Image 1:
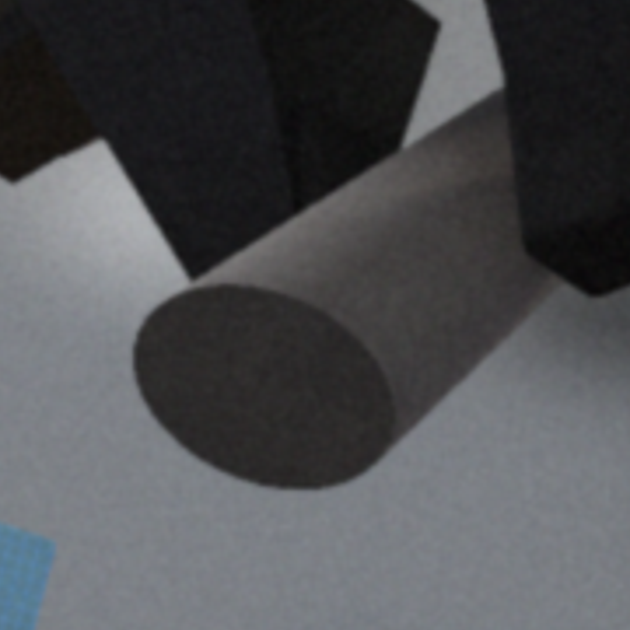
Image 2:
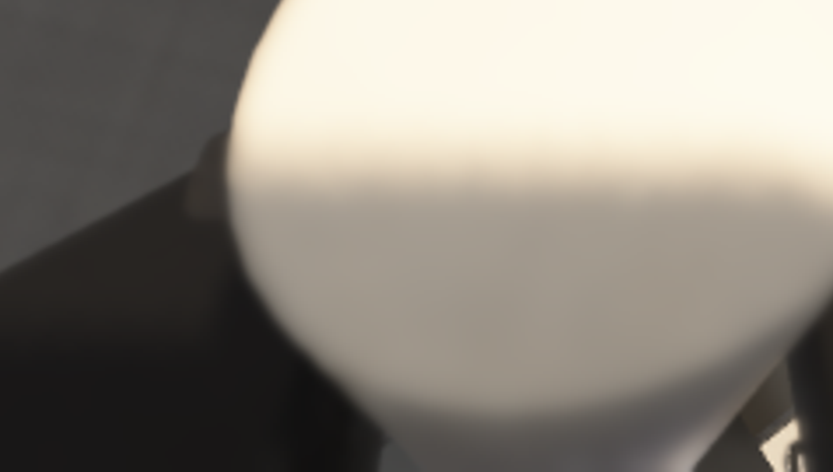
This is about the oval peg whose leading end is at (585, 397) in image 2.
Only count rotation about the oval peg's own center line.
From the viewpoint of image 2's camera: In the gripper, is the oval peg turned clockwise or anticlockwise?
Anticlockwise
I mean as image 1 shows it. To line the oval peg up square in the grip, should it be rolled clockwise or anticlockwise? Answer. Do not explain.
Anticlockwise
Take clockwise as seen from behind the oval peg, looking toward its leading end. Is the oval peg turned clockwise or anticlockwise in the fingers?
Anticlockwise
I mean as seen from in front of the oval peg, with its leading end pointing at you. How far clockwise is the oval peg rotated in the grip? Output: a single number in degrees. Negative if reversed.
31
